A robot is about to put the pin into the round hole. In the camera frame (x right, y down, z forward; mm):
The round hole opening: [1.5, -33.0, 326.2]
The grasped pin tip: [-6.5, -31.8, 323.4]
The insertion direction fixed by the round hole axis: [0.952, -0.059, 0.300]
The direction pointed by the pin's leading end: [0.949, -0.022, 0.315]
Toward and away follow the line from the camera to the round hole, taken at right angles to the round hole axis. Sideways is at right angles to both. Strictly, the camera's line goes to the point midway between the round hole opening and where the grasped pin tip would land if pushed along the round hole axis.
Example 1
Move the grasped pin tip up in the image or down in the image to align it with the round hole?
Up
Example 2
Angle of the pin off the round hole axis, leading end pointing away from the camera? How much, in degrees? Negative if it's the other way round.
1
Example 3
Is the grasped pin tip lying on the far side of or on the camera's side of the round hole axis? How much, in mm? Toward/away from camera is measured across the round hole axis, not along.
0 mm
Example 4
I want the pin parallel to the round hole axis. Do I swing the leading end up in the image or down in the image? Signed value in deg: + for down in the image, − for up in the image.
-2
